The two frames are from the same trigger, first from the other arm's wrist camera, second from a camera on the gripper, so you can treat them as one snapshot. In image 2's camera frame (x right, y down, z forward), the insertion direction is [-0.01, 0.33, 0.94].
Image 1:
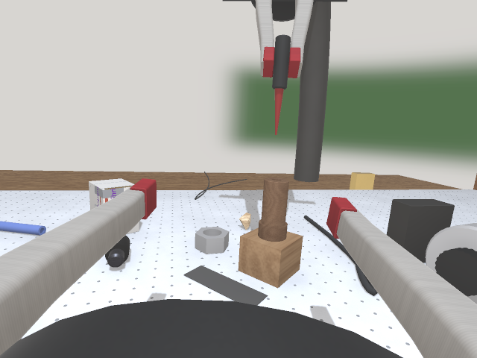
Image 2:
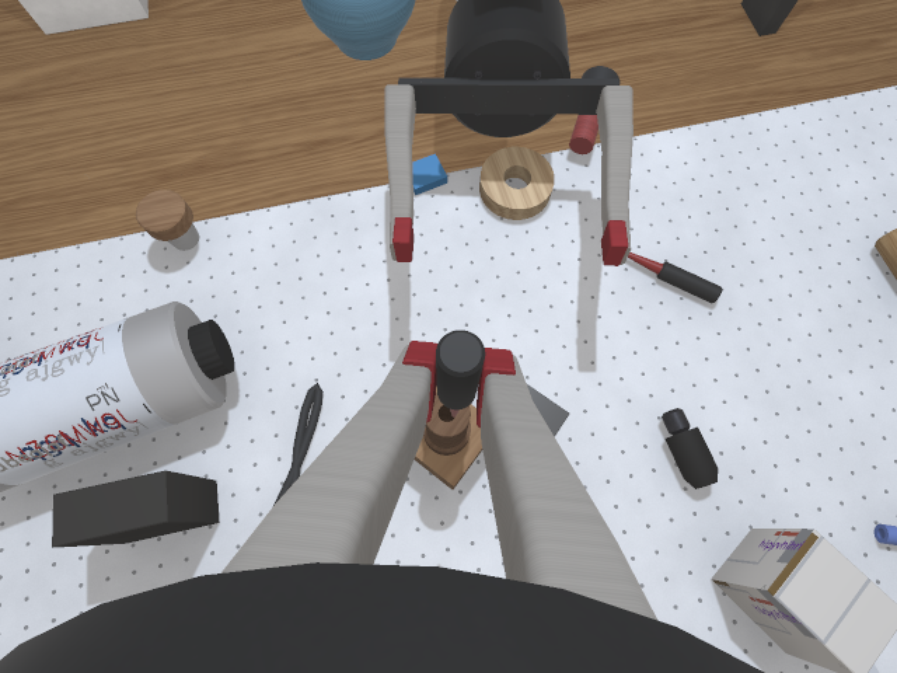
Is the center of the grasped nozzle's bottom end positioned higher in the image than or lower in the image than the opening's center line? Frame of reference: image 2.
Lower
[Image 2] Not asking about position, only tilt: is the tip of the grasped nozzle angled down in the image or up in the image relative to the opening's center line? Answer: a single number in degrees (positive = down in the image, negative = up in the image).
0
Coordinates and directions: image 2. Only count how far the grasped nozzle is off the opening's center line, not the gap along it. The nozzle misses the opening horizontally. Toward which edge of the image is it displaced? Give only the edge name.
right
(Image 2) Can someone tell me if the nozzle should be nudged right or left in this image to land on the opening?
It should be nudged left.
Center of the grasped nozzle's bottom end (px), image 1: x=275, y=134
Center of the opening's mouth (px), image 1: x=276, y=179
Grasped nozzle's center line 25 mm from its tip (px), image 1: x=278, y=105
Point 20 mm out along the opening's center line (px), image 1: x=278, y=156
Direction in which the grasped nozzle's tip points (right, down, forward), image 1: [-0.05, 0.98, 0.21]
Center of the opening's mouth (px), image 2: x=447, y=413
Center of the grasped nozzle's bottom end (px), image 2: x=454, y=415
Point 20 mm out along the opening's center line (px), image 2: x=447, y=403
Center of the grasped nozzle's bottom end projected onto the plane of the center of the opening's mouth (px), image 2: x=452, y=431
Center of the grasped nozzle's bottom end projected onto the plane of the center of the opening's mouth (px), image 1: x=272, y=177
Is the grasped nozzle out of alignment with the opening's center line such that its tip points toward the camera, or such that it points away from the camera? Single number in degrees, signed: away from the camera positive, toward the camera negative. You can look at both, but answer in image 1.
0
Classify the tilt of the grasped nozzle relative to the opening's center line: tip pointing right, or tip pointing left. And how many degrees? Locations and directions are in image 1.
0°
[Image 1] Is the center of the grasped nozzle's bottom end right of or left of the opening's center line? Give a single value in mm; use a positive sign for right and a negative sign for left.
-3.6
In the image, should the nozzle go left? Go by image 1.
No
